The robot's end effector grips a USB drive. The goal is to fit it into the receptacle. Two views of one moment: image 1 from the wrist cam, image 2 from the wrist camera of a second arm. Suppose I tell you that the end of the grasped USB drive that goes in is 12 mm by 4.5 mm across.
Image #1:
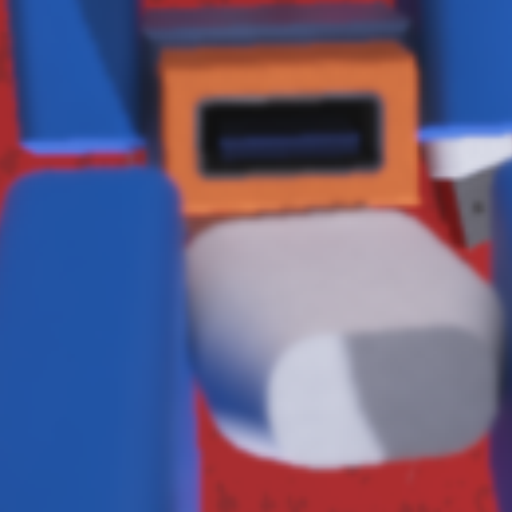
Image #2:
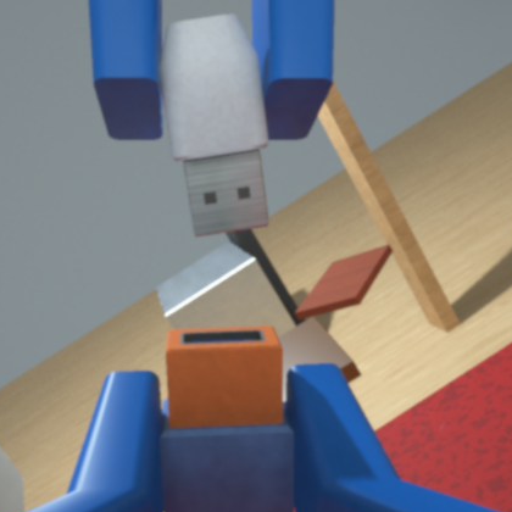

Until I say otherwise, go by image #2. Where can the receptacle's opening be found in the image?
(222,337)
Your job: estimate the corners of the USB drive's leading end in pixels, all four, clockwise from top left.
(193,234), (266,223), (269,226), (194,237)
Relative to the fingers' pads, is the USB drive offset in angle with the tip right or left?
Right
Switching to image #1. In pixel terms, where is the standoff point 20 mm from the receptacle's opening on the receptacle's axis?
(308,179)
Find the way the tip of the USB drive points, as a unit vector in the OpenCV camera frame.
[-0.16, -0.04, 0.99]
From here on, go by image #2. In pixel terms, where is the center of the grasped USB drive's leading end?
(231,230)
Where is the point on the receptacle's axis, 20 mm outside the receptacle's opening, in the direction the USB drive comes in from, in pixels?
(218,212)
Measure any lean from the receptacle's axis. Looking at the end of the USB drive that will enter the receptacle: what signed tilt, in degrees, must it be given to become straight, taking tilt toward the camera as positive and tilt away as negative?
-2°
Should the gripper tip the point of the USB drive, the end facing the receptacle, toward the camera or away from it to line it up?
Away from it
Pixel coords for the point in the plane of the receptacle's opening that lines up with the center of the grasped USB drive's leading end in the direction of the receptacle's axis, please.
(233,327)
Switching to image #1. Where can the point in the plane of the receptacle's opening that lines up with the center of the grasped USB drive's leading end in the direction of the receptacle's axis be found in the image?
(262,199)
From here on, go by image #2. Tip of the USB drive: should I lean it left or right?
Left.
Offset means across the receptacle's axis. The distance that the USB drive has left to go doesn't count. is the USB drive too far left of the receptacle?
no
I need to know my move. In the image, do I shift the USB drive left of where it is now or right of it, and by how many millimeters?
Left of it, 1.8 mm
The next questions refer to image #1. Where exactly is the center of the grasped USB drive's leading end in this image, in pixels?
(273,243)
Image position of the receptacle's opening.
(290,135)
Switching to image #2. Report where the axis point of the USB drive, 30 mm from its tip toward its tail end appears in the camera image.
(203,33)
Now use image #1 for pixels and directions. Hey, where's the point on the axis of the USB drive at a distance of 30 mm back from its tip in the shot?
(376,385)
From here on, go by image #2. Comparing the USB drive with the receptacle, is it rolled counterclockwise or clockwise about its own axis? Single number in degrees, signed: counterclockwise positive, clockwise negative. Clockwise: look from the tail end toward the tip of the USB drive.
1
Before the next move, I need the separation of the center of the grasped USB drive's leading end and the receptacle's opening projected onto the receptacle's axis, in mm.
16.5 mm
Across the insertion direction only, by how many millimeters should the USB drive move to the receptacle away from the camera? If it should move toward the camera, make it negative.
-4.5 mm
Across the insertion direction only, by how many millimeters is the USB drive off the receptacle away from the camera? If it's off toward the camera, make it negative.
+4.5 mm
